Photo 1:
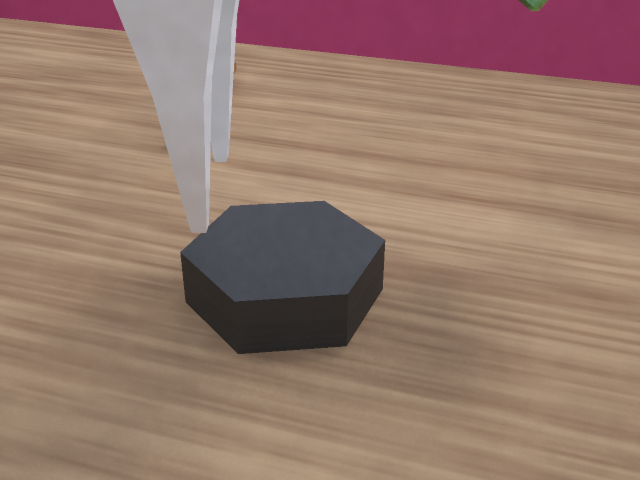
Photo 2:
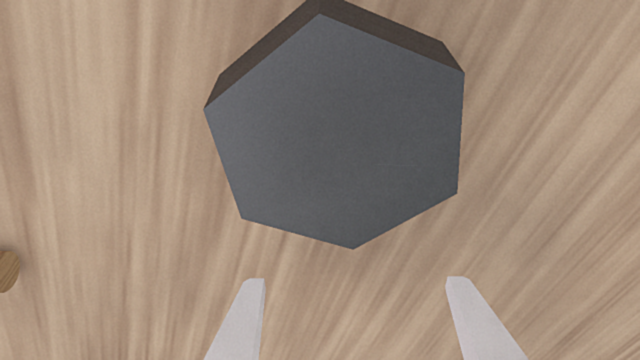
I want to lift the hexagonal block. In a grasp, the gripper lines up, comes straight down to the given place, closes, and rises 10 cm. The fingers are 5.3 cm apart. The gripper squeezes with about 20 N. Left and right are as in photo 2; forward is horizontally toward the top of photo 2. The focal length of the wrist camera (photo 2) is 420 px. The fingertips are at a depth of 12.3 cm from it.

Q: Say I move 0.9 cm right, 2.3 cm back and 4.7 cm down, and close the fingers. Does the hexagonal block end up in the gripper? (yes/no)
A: no

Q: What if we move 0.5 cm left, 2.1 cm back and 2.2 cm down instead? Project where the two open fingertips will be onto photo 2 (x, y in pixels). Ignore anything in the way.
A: [262, 272] and [407, 271]

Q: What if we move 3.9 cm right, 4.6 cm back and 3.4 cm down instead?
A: [372, 289] and [498, 288]

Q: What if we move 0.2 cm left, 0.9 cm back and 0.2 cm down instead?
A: [260, 296] and [431, 294]

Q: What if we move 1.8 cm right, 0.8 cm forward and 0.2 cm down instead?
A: [325, 258] and [512, 256]

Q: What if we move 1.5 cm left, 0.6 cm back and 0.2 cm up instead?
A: [215, 303] and [393, 301]

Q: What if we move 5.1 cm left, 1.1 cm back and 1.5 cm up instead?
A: [78, 351] and [268, 349]
